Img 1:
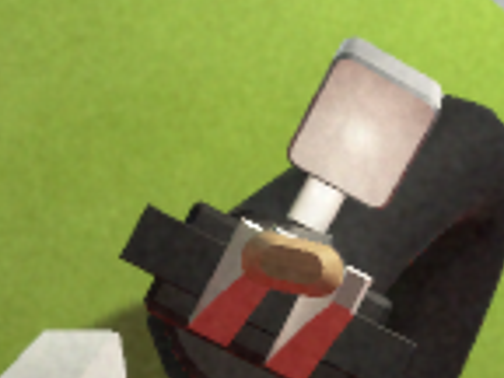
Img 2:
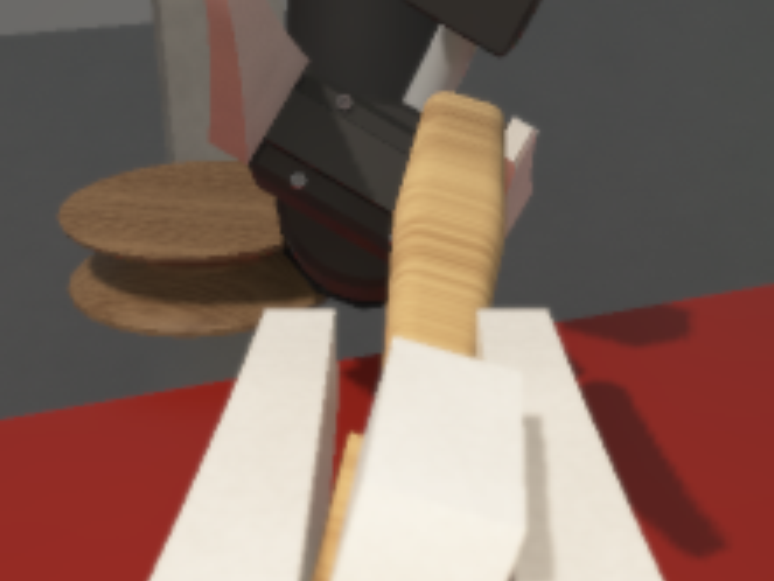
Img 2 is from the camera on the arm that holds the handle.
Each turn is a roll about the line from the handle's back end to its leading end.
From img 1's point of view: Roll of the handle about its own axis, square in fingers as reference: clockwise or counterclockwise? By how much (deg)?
counterclockwise, 16 degrees

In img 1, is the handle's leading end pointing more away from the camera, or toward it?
toward
